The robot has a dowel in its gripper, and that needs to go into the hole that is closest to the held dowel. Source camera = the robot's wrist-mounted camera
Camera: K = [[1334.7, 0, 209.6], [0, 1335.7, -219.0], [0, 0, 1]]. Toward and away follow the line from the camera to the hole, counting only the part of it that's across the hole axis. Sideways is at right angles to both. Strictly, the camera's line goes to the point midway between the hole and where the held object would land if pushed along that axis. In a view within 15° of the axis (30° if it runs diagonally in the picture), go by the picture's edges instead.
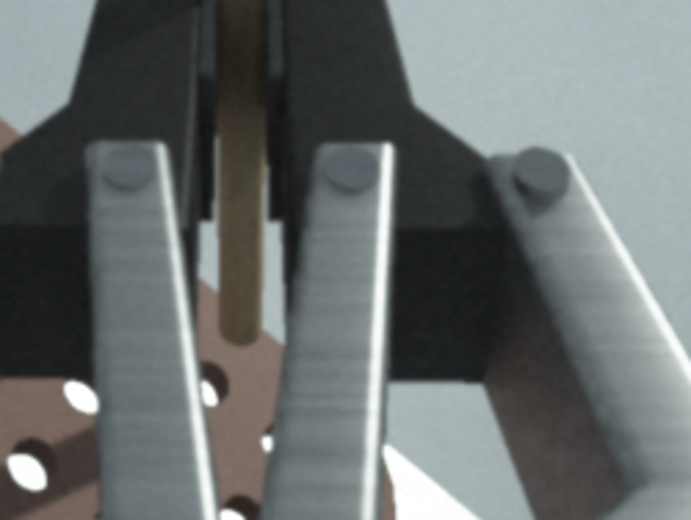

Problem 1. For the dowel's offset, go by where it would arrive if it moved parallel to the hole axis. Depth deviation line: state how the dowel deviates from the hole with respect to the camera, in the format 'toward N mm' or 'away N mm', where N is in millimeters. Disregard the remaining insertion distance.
away 1.1 mm
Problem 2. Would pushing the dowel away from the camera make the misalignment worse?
Yes
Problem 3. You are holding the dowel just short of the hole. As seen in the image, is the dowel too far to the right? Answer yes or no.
No
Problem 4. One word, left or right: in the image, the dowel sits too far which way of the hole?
left
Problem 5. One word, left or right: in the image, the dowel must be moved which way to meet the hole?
right
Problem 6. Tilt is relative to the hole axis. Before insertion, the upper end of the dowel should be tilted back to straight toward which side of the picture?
Right
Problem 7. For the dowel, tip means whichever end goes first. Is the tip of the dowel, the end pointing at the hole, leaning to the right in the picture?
Yes
